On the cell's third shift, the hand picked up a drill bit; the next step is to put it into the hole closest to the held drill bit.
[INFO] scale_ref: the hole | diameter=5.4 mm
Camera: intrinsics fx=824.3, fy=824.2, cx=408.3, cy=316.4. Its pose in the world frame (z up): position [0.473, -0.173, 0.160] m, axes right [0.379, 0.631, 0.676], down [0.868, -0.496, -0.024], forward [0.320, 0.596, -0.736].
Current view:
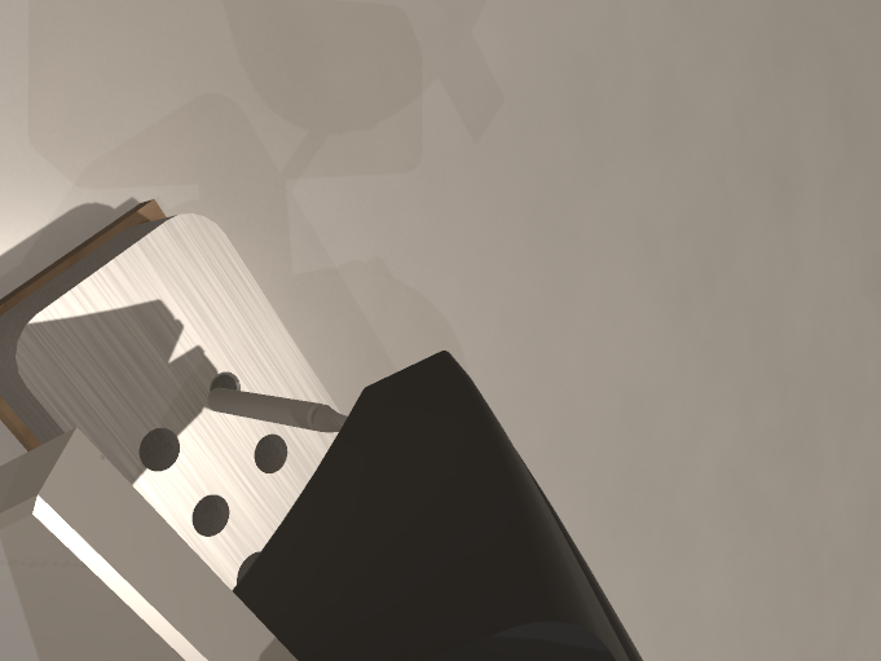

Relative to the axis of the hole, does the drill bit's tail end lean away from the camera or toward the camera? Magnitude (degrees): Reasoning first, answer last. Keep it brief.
If it were straight, the drill bit would be seen about 30° from end-on
It's seen about 34° from end-on
Its tail end leans 34 - 30 = 4° away from the camera, so its leading end points toward the camera
Final answer: away, 4°

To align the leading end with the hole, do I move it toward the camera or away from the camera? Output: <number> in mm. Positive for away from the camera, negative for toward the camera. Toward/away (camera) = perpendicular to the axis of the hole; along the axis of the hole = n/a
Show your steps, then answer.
Leading end at (216, 399), hole at (225, 389)
Gap along the axis ≈ 0.3 mm
Pushed straight in, it lands at (215, 399)
Its miss has a component of 8.4 px toward the camera
Scale that way ≈ 4.85 px/mm
Offset = 8.4 / 4.85 = 1.7 mm
Final answer: 1.7

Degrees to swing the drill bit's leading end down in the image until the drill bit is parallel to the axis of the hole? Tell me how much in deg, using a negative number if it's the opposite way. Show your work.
Leading end at (216, 399)
30 mm back along its center line: (324, 418)
If it were straight, that would be at (314, 409)
The difference has a component of 8.4 px down in the image
At about 6.48 px/mm, that's 8.4 / 6.48 = 1.3 mm
Its tail end leans asin(1.3 / 30) = 2° that way, so its leading end points up in the image
Final answer: 2

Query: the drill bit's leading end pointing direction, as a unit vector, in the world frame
[-0.08, -0.03, -1.00]

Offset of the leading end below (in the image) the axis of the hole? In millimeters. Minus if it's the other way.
2.0

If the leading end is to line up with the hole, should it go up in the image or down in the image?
up

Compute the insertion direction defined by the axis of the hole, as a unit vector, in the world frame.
[0.00, 0.00, -1.00]

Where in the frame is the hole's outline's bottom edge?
(223, 403)

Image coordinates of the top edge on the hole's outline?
(227, 374)

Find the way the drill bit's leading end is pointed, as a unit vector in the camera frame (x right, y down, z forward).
[-0.72, -0.03, 0.69]

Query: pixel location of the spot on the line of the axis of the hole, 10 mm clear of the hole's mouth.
(254, 391)

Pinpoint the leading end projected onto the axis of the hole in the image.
(226, 389)
